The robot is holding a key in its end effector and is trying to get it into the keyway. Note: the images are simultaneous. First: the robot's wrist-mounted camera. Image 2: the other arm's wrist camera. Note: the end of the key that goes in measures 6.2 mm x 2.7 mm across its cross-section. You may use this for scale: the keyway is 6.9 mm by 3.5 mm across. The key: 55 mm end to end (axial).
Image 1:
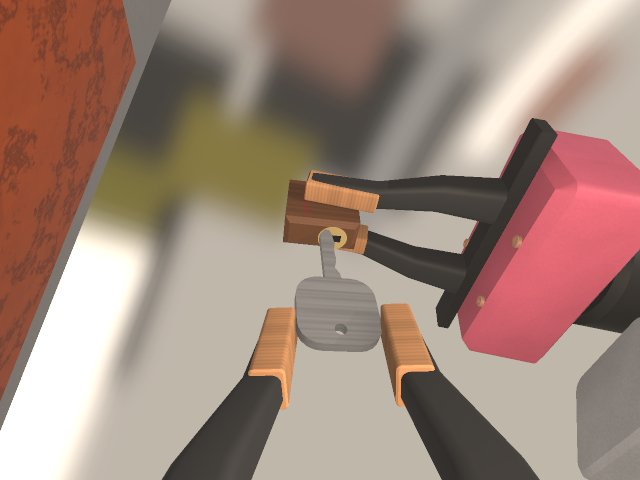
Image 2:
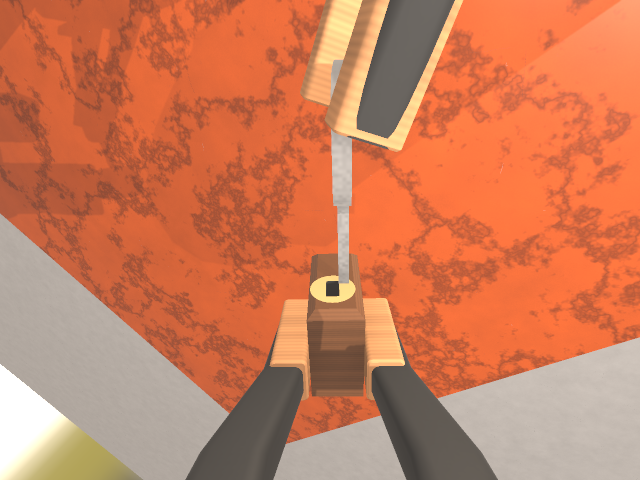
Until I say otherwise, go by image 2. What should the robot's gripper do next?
Swing the key's back end 4° further from the camera, pivoting on its tip. Roll it 2° anticlockwise, as seen from its back end. Move the key 3 mm to the left and 3 mm nearer to the camera. Then guide it straight in.
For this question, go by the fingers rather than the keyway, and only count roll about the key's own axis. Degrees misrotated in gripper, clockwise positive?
+13°
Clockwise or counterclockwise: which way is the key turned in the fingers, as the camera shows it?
clockwise
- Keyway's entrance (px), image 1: [332, 238]
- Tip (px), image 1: [326, 232]
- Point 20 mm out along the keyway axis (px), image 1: [333, 272]
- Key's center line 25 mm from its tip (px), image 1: [332, 276]
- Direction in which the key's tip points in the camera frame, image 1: [-0.07, -0.65, 0.76]
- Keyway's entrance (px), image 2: [332, 288]
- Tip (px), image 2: [343, 281]
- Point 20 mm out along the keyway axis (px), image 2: [330, 221]
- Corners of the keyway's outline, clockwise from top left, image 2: [326, 281], [338, 281], [339, 296], [326, 296]
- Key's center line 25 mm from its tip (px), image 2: [343, 199]
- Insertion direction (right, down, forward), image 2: [0.04, 0.88, 0.48]
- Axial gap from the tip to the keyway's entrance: 0 mm
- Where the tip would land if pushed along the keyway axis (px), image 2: [343, 281]
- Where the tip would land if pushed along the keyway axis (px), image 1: [326, 232]
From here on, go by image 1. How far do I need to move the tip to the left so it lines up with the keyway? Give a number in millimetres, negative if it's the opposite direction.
-2
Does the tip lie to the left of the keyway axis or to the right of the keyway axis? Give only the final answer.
Left
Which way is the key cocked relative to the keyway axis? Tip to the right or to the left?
Left
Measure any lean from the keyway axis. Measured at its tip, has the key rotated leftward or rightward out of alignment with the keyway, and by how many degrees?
Leftward, 4°
